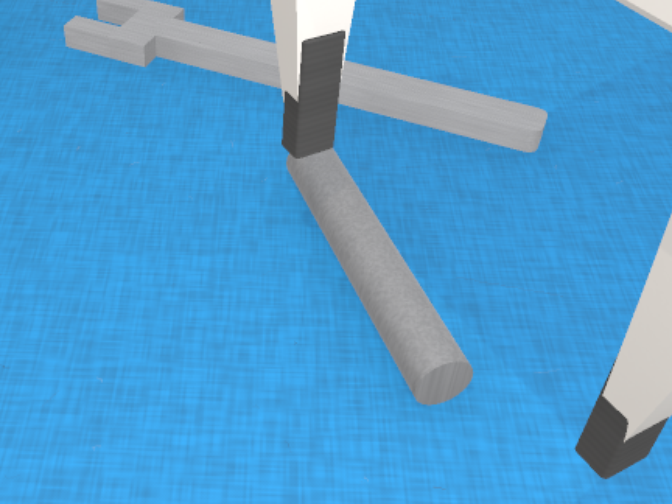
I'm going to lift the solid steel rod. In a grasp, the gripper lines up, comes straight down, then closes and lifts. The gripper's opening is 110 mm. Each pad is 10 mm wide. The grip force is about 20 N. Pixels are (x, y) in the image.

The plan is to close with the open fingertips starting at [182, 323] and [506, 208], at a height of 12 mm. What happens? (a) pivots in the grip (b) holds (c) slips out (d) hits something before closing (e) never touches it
c
